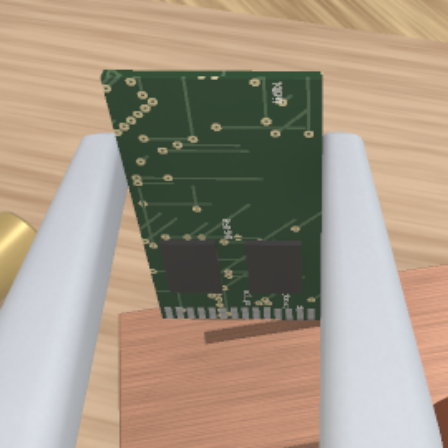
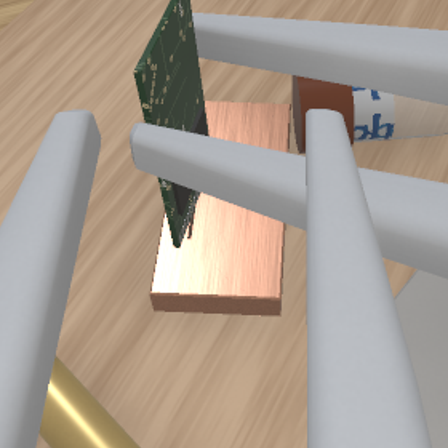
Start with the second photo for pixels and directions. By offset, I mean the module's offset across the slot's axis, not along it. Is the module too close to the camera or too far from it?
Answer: Too close
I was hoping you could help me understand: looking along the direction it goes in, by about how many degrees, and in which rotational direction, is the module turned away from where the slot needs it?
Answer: 10° clockwise
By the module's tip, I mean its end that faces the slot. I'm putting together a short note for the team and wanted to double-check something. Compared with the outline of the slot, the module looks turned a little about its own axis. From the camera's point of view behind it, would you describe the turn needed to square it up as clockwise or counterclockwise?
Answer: Counterclockwise
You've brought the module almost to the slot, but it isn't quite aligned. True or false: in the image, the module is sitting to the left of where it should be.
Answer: True
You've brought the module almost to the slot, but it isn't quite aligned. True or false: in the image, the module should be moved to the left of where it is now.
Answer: False
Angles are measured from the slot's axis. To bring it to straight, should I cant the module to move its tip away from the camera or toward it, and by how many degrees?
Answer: Tip away from the camera, 2°
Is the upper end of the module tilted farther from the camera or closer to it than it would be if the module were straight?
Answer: farther
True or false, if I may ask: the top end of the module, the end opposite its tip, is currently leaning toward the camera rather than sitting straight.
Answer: False
